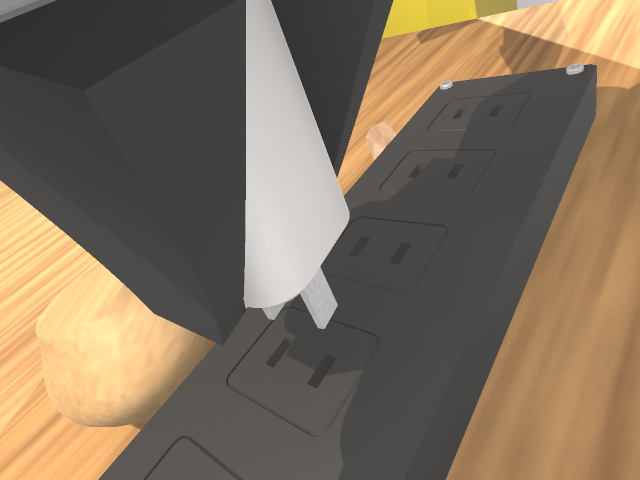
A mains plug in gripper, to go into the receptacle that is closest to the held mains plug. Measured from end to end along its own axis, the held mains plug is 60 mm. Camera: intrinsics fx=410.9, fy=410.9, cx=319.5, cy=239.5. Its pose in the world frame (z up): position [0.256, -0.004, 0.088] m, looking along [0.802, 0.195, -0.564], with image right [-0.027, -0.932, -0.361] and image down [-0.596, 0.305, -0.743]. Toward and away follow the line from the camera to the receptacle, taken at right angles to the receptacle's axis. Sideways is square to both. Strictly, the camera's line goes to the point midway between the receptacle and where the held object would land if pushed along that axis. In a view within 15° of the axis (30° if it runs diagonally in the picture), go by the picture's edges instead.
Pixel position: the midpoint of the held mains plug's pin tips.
(303, 313)
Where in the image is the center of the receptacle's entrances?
(299, 360)
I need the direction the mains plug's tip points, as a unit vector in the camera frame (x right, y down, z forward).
[0.34, 0.77, 0.55]
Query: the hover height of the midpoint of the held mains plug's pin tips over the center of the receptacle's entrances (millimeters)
9.7 mm
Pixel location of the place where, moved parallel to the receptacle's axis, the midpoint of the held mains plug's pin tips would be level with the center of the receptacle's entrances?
(319, 341)
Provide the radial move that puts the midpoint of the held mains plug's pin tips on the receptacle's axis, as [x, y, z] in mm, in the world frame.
[-3.7, 4.8, 0.0]
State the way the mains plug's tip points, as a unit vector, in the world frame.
[-0.02, 0.03, -1.00]
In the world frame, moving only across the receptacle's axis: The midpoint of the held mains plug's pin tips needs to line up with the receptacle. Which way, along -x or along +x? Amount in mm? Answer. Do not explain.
-x, 3.7 mm
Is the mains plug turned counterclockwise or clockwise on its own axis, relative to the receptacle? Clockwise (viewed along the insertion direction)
Counterclockwise
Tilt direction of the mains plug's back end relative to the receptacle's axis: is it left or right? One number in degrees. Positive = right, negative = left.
+2
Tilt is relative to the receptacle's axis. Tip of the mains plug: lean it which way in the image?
Right
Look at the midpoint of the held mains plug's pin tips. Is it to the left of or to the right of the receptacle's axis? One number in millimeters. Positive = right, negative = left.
+5.9
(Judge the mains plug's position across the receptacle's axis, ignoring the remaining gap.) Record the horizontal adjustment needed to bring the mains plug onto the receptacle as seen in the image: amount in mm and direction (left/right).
5.9 mm left
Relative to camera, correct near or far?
Near
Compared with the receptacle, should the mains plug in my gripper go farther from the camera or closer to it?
It should go closer to the camera.
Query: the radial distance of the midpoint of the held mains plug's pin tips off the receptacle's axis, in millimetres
6.1 mm
